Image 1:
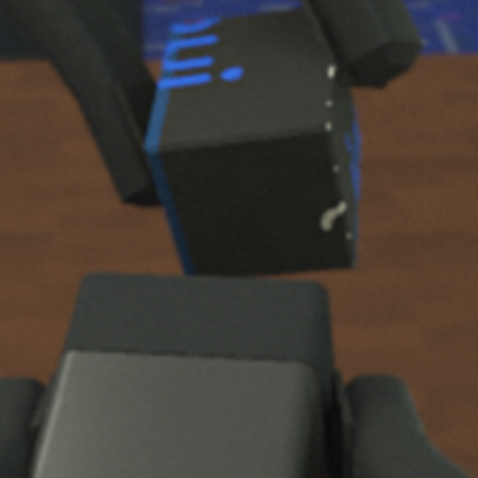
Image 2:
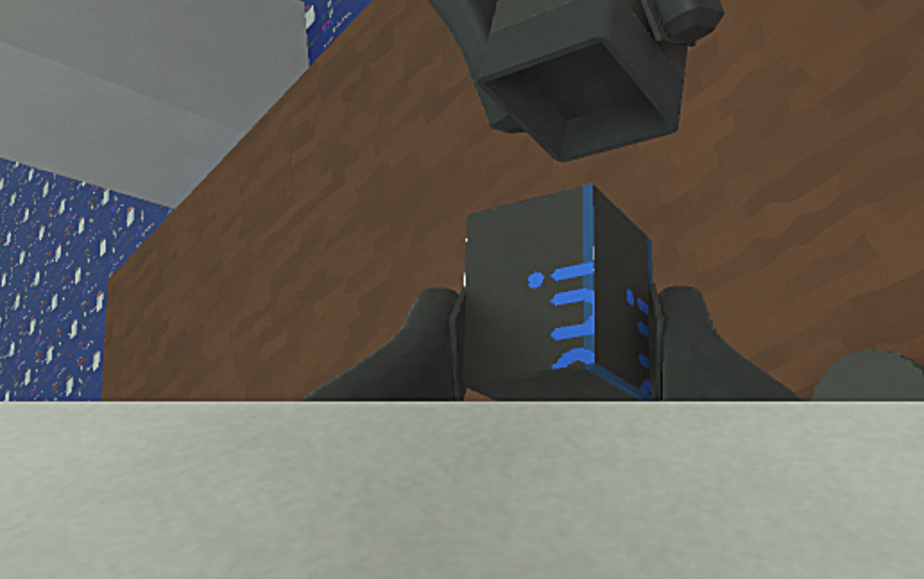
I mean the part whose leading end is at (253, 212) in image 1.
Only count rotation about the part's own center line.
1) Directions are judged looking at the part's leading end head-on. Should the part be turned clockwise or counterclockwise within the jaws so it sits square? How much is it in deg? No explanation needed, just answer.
26 deg counterclockwise
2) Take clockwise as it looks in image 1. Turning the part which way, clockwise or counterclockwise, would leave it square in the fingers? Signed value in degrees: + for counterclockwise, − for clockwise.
26
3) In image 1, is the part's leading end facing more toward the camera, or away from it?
Toward
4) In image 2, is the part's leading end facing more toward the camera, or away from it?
Away
